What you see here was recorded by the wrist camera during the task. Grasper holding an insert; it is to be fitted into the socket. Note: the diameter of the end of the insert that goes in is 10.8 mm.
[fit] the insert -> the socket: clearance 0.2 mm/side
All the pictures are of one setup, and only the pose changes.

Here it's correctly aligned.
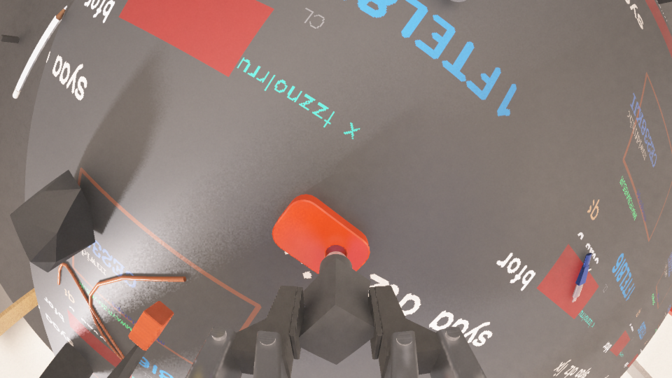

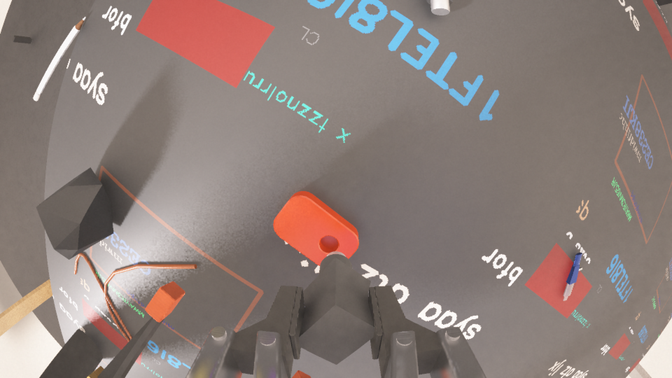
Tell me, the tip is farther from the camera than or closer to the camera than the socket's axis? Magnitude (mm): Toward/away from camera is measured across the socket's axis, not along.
3.6 mm closer
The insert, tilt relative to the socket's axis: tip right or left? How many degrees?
2° left
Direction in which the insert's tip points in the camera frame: [0.00, -0.24, 0.97]
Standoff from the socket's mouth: 23.4 mm
